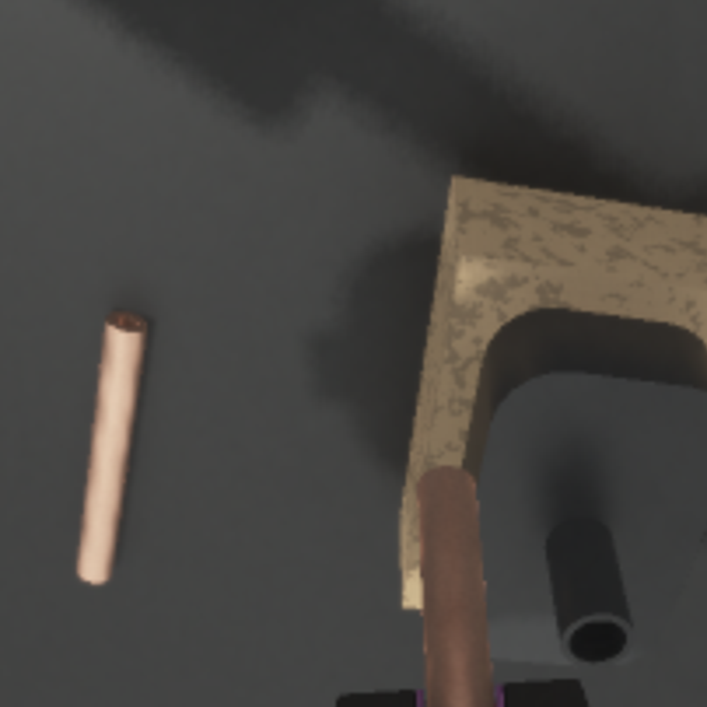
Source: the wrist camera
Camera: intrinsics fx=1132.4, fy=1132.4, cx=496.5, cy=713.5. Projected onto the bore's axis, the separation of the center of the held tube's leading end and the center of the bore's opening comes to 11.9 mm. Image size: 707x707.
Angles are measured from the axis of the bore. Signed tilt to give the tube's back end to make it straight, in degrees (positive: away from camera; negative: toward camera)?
-9°

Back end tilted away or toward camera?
away
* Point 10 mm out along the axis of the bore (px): [606, 689]
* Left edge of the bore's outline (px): [568, 646]
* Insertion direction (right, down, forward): [-0.07, -0.74, 0.67]
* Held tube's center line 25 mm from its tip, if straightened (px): [456, 631]
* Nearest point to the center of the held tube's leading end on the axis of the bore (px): [608, 698]
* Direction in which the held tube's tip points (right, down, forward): [-0.07, -0.84, 0.54]

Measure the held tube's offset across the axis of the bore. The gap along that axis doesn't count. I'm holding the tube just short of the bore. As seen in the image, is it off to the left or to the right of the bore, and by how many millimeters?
To the left, 17.1 mm

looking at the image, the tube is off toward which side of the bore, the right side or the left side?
the left side
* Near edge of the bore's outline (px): [595, 620]

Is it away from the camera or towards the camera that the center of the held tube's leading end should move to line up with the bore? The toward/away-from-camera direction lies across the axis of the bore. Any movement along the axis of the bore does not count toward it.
Away

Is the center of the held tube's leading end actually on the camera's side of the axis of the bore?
Yes
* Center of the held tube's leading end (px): [446, 487]
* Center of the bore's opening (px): [597, 641]
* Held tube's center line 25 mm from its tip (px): [457, 657]
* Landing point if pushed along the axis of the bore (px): [442, 430]
